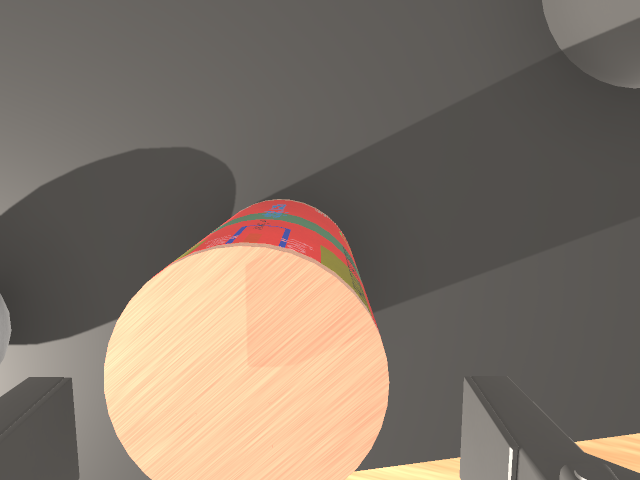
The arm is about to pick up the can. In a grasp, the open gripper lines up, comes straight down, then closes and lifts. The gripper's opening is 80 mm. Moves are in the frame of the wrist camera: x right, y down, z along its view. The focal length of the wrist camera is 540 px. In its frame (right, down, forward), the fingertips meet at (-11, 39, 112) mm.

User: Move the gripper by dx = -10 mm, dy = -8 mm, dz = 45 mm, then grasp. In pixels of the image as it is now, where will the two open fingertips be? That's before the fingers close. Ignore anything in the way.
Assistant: (113, 346) and (387, 345)

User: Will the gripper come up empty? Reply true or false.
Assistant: false

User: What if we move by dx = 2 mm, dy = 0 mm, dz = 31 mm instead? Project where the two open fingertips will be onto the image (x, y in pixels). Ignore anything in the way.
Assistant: (136, 387) and (437, 386)

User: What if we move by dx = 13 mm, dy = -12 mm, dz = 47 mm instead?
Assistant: (193, 332) and (463, 332)
